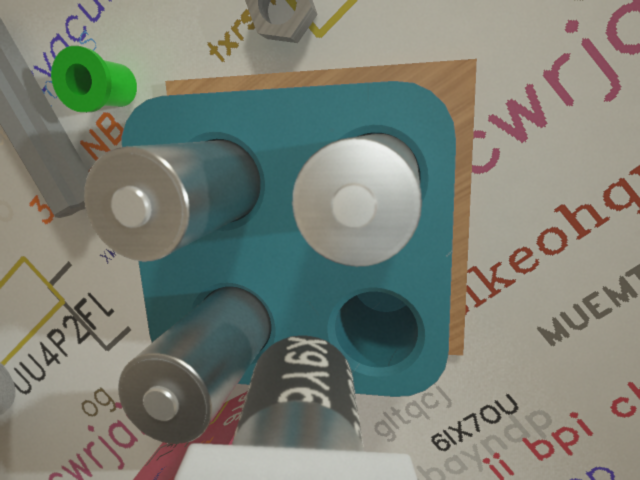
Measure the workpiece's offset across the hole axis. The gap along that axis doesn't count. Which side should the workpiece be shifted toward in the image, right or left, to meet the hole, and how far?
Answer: Right, 11.1 mm

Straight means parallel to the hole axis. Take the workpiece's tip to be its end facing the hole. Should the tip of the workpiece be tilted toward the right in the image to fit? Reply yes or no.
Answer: yes

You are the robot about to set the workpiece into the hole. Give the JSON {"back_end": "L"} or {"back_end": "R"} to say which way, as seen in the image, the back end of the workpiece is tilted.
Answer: {"back_end": "R"}

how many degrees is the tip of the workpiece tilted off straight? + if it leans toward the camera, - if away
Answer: -7°

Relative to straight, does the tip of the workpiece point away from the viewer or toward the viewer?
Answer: away
